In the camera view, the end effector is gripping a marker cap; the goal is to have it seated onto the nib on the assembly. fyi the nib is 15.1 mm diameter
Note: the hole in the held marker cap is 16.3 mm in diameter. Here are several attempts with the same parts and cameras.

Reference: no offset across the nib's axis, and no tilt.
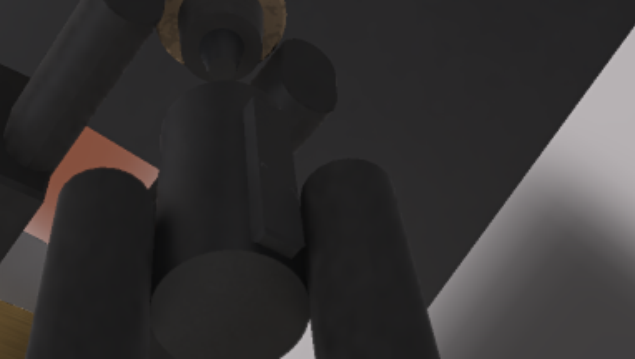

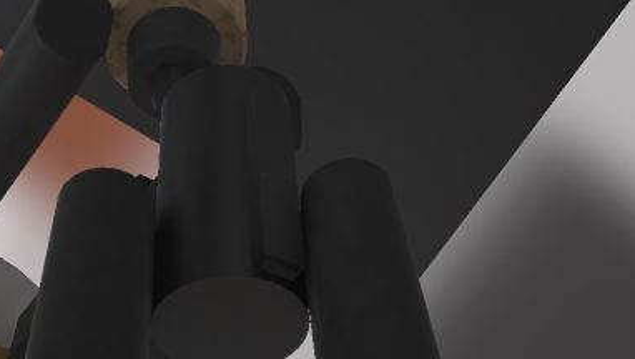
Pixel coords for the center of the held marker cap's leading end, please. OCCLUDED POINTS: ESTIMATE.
(225, 111)

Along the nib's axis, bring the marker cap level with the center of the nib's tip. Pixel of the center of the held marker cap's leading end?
(225, 106)

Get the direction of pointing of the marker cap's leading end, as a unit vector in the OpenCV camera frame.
[-0.03, -0.58, 0.82]

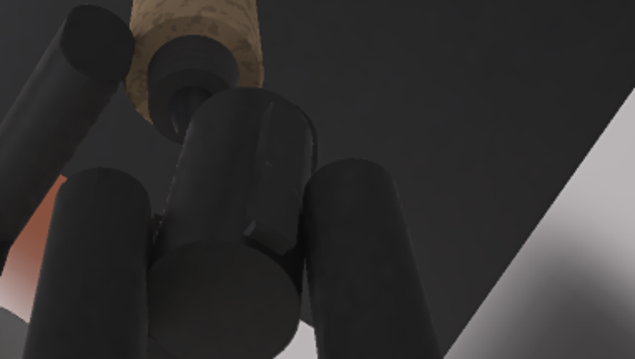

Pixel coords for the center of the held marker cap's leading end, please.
(249, 141)

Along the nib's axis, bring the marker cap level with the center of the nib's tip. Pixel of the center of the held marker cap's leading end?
(248, 127)

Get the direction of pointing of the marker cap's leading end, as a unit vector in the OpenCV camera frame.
[0.10, -0.36, 0.93]
